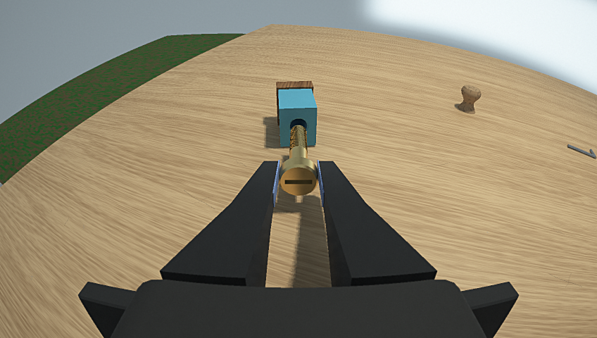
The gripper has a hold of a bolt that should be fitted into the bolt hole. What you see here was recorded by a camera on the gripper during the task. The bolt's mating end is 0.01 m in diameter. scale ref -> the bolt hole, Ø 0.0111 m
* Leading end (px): (298, 131)
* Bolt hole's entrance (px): (298, 126)
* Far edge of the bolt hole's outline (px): (299, 134)
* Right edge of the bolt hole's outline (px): (307, 125)
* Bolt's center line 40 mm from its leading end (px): (298, 170)
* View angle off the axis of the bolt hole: 30 deg
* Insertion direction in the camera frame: [-0.08, -0.61, 0.79]
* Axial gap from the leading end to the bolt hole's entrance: 8.7 mm
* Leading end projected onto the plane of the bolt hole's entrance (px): (297, 124)
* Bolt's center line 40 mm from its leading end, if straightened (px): (304, 172)
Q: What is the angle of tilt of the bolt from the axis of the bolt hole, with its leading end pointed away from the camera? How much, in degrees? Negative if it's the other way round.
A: 2
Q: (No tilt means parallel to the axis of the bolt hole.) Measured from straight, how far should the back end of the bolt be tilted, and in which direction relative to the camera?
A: 2°, away from the camera
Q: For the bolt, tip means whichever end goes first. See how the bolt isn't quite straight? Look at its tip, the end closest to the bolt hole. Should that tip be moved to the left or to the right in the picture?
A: Left
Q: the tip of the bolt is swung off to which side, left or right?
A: right
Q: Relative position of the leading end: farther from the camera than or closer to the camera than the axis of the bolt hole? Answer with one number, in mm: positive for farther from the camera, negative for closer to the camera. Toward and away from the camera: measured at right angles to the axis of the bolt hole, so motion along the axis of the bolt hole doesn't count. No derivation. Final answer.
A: -1.6
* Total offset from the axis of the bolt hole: 1.7 mm
